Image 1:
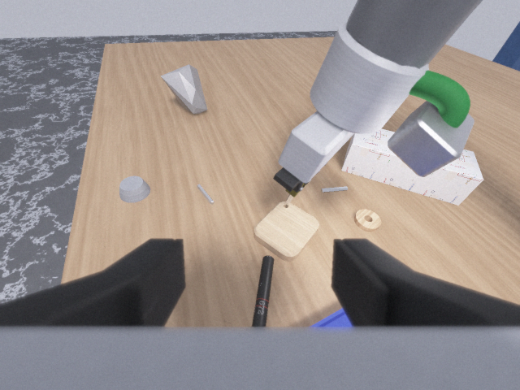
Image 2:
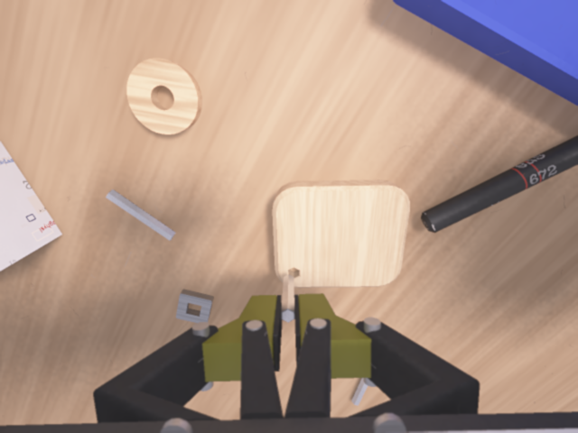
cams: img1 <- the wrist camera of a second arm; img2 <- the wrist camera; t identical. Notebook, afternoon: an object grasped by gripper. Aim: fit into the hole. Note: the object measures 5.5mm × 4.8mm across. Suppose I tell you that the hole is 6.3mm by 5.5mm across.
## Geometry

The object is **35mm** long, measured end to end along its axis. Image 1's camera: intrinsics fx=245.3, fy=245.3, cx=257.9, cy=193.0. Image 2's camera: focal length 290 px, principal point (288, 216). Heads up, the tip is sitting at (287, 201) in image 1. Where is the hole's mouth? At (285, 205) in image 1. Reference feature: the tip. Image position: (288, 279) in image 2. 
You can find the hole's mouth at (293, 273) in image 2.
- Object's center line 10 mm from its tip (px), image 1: (290, 197)
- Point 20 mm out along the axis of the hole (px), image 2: (294, 299)
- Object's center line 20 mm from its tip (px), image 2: (288, 297)
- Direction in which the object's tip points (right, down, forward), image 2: [0.01, -0.15, 0.99]
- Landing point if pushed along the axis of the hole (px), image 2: (288, 273)
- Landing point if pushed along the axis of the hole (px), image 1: (287, 204)
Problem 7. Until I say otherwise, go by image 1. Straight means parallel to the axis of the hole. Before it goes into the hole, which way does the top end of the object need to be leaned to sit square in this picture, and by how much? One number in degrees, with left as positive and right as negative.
12°
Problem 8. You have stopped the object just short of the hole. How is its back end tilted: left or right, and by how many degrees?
Right, 12°
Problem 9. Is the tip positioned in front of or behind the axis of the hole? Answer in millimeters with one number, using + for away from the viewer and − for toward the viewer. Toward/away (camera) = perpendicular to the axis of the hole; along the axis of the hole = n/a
2.2
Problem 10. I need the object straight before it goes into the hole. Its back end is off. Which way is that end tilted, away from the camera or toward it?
Toward the camera.
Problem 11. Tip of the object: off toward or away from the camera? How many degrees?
Away, 6°
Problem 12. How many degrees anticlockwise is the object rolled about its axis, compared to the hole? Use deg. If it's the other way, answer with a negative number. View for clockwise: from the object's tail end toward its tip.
1
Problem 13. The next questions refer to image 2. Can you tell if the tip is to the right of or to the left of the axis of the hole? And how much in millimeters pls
2.5 mm left
